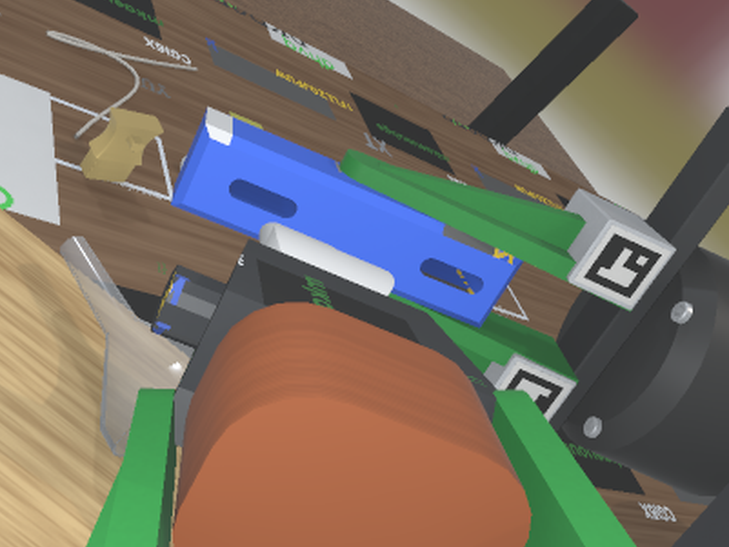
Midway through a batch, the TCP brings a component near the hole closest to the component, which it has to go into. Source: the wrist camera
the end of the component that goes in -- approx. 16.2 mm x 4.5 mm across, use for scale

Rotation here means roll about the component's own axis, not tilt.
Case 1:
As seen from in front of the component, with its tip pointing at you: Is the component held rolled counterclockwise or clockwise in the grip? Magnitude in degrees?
23.2° counterclockwise
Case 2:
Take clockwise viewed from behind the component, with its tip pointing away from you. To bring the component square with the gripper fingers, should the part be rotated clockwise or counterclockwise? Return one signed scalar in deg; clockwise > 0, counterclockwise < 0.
-23.2
